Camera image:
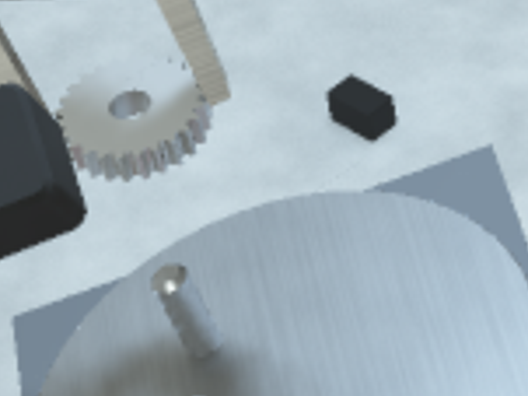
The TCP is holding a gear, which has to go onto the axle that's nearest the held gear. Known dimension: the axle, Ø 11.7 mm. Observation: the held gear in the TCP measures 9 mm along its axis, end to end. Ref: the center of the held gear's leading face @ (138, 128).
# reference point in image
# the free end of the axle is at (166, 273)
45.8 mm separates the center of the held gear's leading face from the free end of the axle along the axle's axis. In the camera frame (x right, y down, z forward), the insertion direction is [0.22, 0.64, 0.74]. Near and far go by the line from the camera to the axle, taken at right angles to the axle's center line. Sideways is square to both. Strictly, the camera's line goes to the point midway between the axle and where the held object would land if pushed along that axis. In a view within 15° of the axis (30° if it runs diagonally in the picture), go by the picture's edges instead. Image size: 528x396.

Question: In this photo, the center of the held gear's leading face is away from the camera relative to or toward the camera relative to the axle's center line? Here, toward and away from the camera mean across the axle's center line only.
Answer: away
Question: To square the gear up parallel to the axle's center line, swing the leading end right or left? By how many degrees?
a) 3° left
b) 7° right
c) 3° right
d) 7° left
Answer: b
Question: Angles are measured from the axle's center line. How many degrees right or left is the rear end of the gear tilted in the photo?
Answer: 7° right.
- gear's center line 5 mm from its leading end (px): (133, 115)
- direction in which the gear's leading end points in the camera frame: [0.08, 0.65, 0.76]
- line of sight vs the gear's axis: 49°
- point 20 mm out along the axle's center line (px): (141, 228)
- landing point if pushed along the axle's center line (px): (195, 237)
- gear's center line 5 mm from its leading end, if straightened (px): (131, 116)
